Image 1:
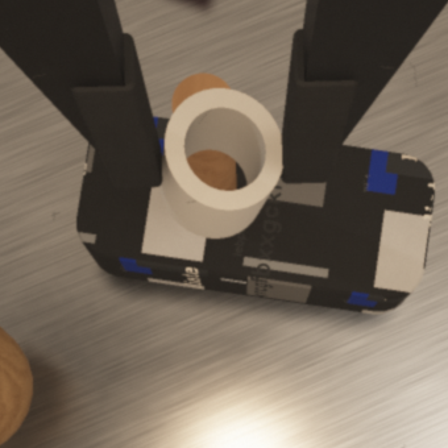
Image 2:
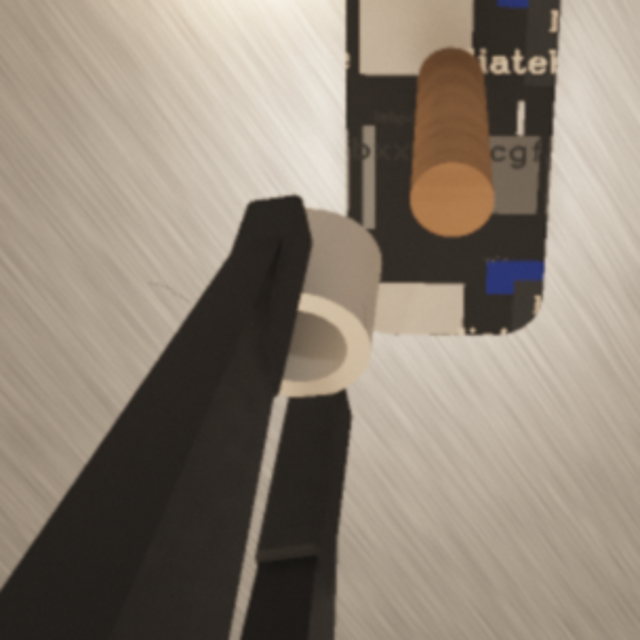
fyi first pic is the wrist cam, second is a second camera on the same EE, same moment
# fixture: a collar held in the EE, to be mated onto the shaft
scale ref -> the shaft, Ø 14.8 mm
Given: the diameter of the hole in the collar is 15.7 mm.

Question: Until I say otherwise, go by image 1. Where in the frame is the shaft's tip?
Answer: (203, 103)
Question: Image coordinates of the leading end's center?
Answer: (212, 186)
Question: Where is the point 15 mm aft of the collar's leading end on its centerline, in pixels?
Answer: (222, 157)
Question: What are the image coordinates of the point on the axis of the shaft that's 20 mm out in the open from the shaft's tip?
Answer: (197, 48)
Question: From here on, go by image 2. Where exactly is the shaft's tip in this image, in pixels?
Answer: (452, 200)
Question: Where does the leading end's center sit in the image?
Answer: (313, 258)
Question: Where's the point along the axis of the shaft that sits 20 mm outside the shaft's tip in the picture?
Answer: (453, 265)
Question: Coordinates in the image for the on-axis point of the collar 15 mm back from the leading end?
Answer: (299, 328)
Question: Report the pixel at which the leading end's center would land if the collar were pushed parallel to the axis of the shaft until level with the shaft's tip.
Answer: (320, 227)
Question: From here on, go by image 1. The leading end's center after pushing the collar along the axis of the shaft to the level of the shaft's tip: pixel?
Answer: (214, 204)
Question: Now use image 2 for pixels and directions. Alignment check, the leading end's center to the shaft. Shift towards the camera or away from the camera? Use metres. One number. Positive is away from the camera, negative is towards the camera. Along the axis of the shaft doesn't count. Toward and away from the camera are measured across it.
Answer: -0.0080
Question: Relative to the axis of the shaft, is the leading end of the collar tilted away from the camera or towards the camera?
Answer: Towards
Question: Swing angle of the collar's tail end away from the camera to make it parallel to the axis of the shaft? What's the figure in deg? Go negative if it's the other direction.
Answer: -10.9
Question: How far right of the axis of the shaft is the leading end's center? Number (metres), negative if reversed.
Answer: -0.0227
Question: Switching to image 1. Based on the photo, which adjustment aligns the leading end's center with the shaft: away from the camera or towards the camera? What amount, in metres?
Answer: Away, 0.0240 m
